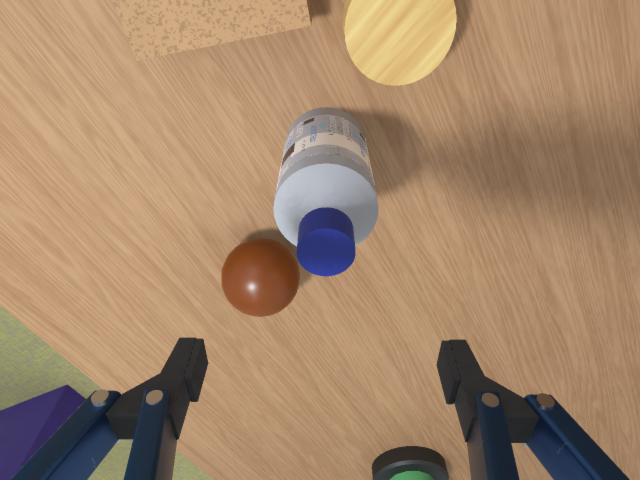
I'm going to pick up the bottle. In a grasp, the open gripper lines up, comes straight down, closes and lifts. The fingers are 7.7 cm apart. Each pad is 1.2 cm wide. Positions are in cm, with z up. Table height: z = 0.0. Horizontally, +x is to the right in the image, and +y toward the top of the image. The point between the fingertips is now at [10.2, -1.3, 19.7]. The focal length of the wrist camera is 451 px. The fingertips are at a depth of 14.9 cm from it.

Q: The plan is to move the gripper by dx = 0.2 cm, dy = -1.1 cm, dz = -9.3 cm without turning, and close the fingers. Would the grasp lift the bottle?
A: Yes.

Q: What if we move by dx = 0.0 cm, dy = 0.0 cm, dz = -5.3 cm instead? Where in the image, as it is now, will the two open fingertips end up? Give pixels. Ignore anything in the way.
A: [233, 255] and [412, 256]

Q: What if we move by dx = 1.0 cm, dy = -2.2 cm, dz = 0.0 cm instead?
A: [242, 393] and [457, 394]

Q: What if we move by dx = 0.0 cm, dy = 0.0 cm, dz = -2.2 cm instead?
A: [219, 304] and [426, 305]

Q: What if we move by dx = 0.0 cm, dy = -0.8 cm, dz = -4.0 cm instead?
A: [229, 289] and [415, 291]

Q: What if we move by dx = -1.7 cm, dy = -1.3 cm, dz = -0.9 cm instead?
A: [171, 355] and [382, 357]

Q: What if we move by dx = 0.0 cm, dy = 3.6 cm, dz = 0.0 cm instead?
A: [188, 262] and [457, 264]
